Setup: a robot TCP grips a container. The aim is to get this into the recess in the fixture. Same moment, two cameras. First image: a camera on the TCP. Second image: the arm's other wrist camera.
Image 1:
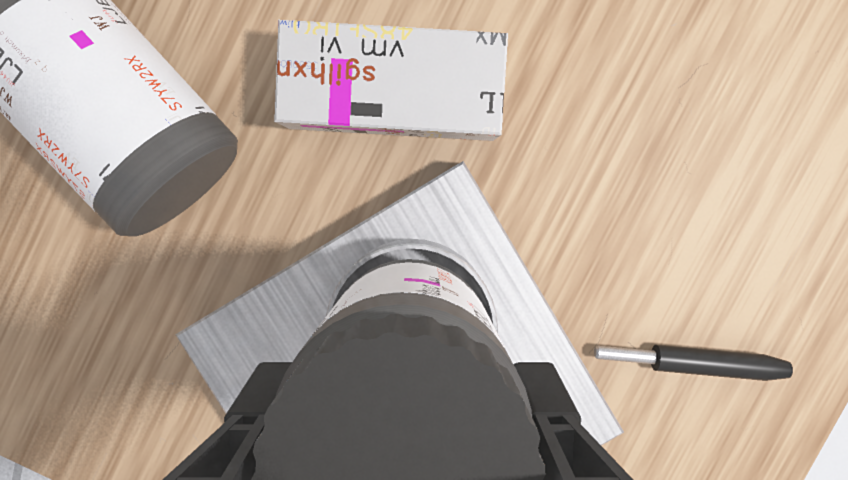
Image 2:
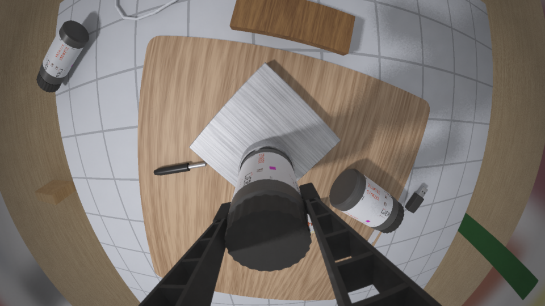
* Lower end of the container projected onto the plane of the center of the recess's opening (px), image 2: (266, 171)
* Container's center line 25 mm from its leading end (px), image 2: (266, 188)
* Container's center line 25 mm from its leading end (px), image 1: (407, 363)
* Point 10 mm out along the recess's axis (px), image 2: (266, 178)
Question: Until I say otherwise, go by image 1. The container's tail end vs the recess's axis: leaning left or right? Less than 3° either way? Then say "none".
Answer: none
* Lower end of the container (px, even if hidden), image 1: (410, 335)
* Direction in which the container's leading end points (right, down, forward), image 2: [-0.03, -0.31, 0.95]
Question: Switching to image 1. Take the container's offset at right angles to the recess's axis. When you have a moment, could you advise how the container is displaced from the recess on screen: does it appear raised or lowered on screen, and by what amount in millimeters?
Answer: Lowered, 1.1 mm
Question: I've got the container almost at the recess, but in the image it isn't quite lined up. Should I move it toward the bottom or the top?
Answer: top
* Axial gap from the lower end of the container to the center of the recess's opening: 1.7 mm
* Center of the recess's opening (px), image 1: (411, 330)
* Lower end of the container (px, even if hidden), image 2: (266, 172)
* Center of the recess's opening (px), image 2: (266, 173)
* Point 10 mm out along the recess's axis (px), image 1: (410, 339)
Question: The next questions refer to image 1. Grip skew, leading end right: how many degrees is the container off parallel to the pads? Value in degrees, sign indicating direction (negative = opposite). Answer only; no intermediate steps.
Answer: 0
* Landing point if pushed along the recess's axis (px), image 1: (410, 334)
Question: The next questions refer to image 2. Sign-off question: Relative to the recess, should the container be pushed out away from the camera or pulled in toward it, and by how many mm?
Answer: Out away from the camera, 1.1 mm
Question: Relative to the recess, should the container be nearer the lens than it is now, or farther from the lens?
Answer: Farther
